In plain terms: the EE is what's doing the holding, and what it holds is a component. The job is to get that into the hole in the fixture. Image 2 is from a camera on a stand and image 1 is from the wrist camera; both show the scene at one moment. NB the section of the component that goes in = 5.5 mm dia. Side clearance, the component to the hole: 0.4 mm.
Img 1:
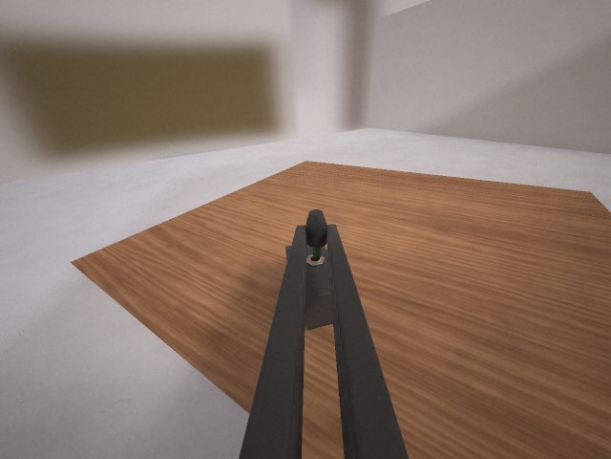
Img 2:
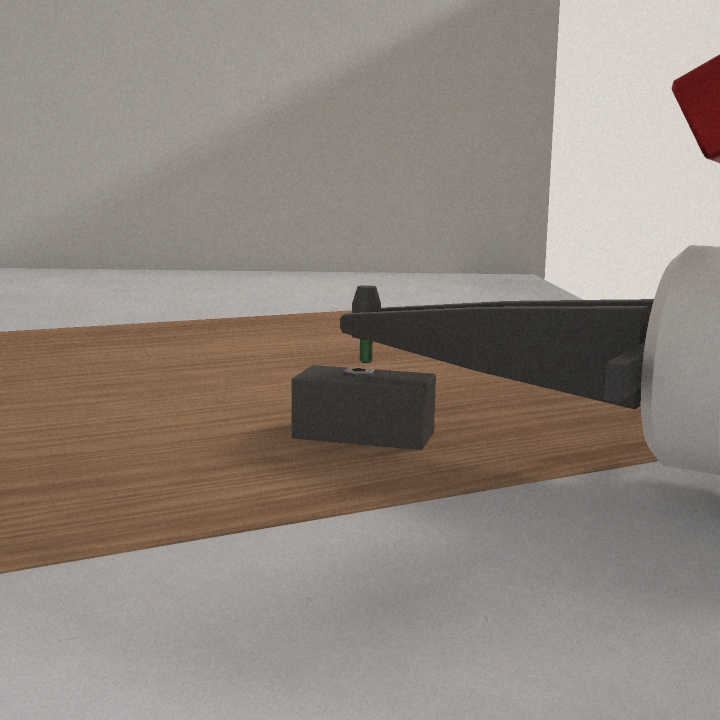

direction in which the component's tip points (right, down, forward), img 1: [0.05, 0.87, 0.49]
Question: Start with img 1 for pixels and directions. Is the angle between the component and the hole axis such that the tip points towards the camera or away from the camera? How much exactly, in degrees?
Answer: 0°
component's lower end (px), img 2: (366, 362)
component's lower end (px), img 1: (317, 257)
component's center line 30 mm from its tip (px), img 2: (366, 291)
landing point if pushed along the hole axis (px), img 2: (365, 369)
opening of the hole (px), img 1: (315, 258)
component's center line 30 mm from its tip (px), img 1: (315, 215)
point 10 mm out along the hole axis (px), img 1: (314, 246)
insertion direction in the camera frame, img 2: [-0.02, 0.98, 0.20]
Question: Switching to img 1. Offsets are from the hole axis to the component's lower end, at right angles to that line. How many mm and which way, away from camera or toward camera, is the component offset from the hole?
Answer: 2.5 mm toward the camera.
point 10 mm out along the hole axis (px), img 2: (359, 346)
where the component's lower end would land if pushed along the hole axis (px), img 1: (317, 261)
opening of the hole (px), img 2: (359, 369)
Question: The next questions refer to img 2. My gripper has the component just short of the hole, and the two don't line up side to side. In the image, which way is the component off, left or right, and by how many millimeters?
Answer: Right, 2.9 mm
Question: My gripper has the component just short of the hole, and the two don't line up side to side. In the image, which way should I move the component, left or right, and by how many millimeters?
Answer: Left, 2.9 mm
